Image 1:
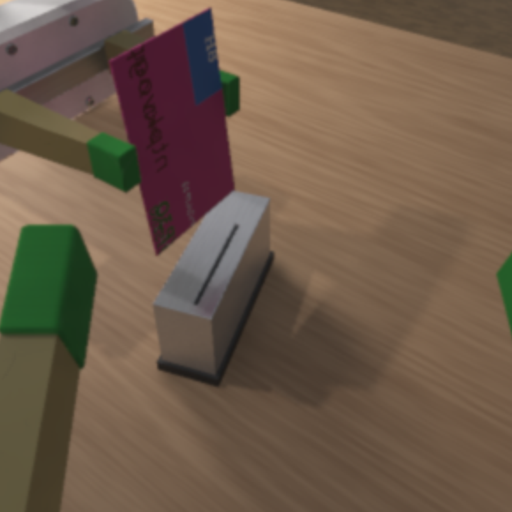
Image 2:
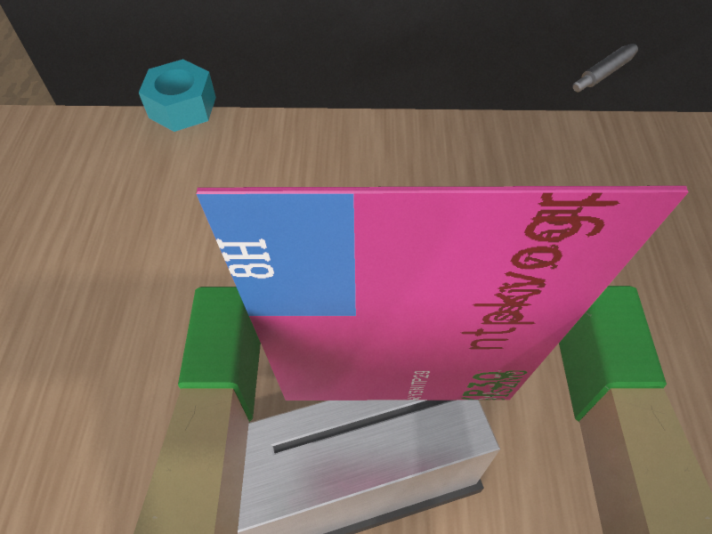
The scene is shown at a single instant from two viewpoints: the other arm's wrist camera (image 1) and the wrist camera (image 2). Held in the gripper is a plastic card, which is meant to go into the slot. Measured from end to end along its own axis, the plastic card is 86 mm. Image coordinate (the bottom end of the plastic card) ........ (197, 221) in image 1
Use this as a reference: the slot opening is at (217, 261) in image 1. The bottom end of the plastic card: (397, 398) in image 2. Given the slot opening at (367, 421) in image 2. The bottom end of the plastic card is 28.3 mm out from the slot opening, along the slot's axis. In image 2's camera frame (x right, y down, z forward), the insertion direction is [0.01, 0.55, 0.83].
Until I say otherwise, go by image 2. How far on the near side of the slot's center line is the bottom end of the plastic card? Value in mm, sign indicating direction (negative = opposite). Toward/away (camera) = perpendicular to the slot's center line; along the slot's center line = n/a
3.2
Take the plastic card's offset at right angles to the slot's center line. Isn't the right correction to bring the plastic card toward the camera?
No
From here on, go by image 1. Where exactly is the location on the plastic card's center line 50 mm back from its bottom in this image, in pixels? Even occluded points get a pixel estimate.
(179, 120)
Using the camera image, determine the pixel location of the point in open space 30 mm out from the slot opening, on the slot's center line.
(214, 213)
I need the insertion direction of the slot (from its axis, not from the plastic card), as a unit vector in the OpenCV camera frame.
[0.02, 0.77, 0.64]
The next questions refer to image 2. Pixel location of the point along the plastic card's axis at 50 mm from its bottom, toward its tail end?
(414, 317)
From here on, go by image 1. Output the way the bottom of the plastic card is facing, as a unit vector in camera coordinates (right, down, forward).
[0.10, 0.80, 0.59]
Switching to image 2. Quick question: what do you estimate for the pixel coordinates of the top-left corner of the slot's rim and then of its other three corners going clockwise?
(273, 445), (455, 391), (458, 398), (274, 453)
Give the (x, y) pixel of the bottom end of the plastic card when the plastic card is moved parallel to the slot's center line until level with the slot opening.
(391, 435)
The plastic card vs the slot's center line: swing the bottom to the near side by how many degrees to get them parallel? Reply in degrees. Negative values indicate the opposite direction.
6
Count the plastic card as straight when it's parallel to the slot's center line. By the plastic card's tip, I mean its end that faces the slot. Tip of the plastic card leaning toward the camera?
No
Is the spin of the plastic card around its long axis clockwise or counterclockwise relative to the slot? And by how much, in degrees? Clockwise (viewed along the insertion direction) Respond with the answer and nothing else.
clockwise, 17°
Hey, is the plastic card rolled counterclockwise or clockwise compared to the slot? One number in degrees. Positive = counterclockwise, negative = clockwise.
-17
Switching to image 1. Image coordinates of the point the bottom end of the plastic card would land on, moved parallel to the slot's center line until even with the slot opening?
(202, 266)
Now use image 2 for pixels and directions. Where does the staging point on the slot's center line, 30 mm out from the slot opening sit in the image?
(369, 380)
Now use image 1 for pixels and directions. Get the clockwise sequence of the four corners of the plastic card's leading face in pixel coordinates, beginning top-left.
(158, 254), (232, 190), (233, 191), (159, 254)
